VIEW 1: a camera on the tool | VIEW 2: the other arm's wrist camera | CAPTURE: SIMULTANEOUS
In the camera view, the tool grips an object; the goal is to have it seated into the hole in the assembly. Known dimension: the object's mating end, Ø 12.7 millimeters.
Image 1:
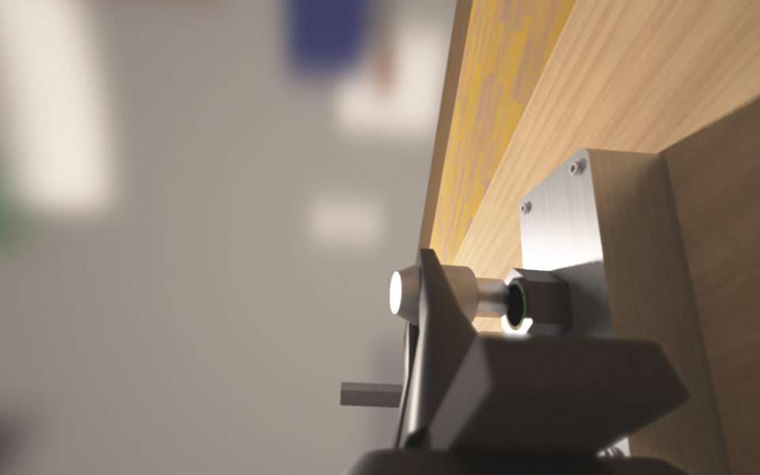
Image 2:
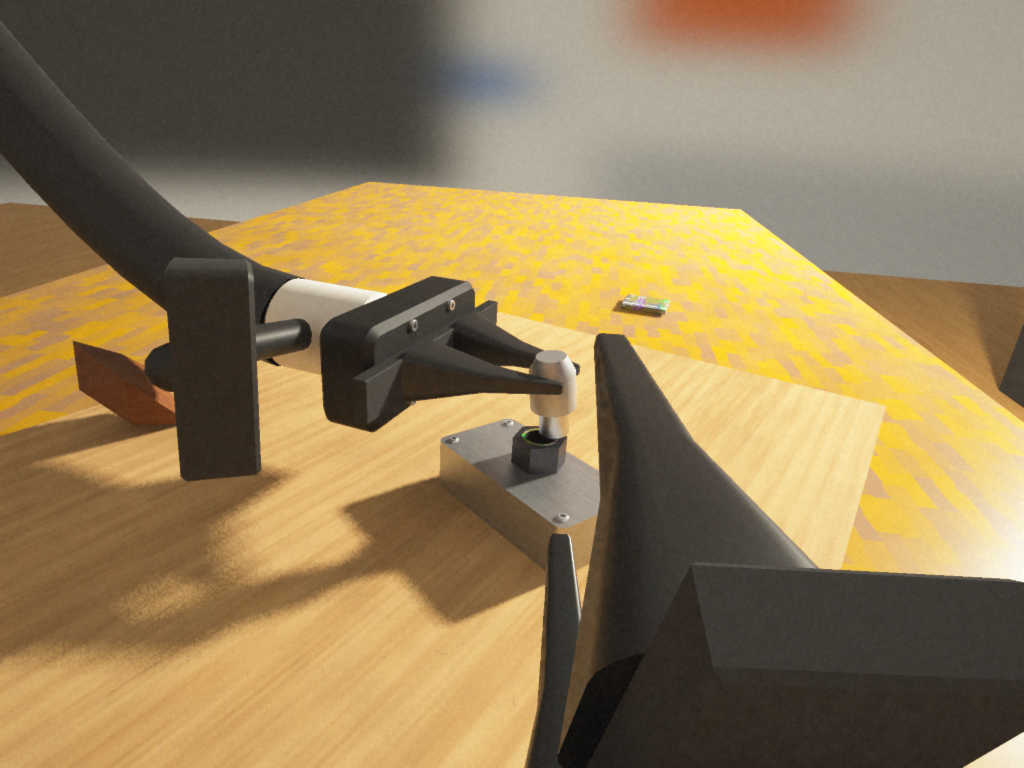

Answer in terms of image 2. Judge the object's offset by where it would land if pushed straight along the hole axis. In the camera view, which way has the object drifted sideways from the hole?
To the right

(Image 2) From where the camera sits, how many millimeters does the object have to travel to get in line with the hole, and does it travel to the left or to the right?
5.9 mm, to the left

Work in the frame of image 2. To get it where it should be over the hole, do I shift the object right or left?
left

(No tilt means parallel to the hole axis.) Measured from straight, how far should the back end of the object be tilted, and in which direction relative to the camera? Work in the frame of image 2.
4.5°, away from the camera

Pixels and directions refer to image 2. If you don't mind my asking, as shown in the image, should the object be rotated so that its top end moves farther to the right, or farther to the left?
Its top end should move 6.6° farther to the right.

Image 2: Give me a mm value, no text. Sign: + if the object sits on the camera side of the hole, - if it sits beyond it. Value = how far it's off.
-1.9

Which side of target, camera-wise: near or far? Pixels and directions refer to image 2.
Far.
